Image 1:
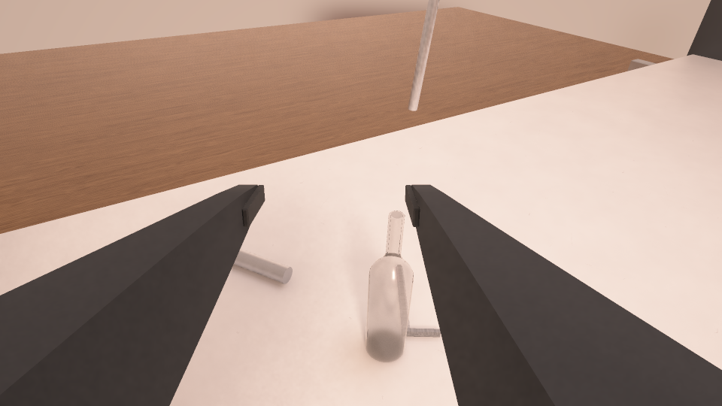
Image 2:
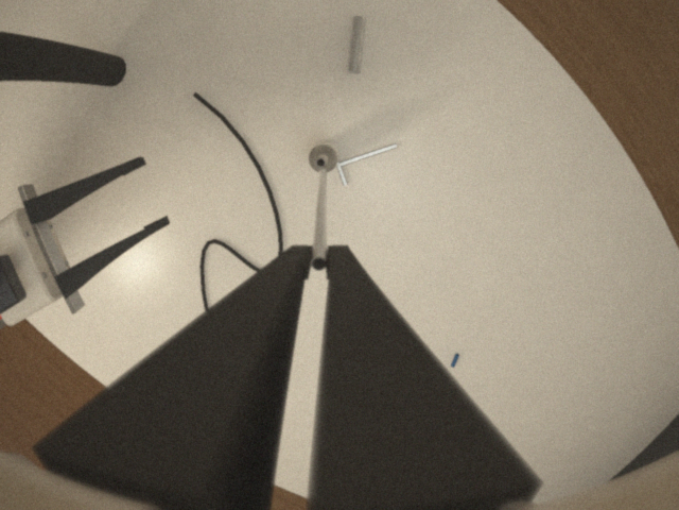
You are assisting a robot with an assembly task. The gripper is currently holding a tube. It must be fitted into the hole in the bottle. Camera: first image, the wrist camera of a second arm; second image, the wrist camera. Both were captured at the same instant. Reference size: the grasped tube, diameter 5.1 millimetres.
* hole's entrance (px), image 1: (396, 214)
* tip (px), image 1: (412, 109)
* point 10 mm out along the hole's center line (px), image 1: (398, 201)
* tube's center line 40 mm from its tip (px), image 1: (427, 31)
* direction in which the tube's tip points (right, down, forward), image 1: [-0.12, 0.83, 0.54]
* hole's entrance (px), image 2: (320, 162)
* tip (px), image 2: (323, 172)
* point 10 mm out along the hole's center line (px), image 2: (320, 163)
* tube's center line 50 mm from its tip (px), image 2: (322, 189)
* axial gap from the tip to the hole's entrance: 67 mm
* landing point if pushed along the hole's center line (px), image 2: (326, 164)
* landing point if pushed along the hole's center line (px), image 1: (402, 211)

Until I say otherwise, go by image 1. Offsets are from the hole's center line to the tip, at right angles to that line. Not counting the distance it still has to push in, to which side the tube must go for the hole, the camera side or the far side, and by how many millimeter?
To the camera side, 5 mm.

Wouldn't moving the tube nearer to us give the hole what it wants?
Yes

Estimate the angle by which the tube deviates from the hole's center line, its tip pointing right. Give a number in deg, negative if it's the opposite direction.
-5

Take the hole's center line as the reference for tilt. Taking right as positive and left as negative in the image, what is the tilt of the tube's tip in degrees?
-5°

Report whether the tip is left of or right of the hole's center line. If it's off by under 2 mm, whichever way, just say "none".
right

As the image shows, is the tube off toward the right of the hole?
Yes
